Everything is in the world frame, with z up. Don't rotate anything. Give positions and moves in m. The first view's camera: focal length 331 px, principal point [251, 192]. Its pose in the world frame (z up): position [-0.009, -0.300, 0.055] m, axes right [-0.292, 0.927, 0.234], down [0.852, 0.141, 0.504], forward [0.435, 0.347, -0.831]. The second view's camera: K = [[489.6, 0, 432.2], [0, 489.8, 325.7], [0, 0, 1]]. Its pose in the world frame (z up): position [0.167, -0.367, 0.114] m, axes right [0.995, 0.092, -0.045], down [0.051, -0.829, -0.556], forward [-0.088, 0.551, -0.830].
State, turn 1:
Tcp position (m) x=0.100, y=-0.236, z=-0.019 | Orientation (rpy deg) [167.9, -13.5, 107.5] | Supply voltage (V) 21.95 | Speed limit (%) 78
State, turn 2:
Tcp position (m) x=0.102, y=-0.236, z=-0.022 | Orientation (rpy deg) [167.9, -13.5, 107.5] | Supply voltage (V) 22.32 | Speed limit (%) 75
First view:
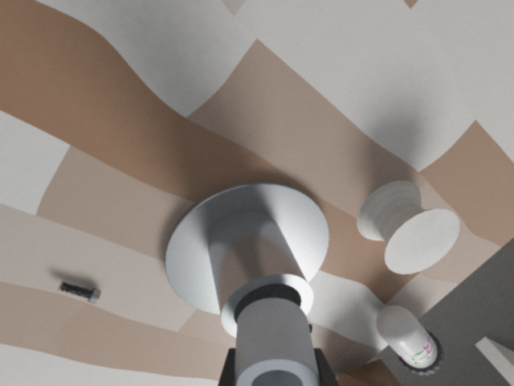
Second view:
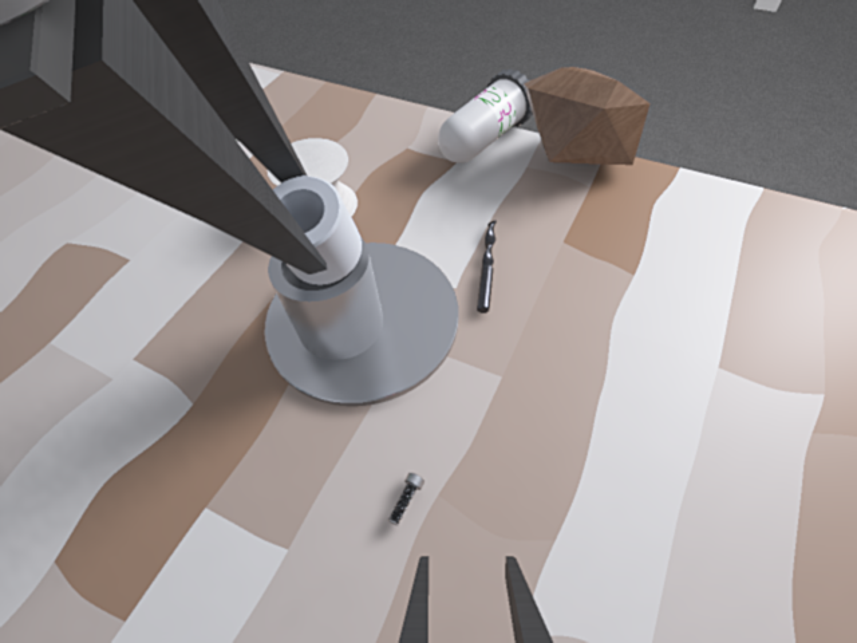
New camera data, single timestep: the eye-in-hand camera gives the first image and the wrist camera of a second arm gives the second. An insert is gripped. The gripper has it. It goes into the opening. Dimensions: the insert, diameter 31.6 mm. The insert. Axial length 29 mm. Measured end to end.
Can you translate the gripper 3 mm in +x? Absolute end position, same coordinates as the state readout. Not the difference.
x=0.105, y=-0.236, z=-0.022
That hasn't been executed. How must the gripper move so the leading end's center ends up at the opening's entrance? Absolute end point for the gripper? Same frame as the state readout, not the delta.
x=0.098, y=-0.237, z=-0.028
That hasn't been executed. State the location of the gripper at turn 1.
x=0.100, y=-0.236, z=-0.019
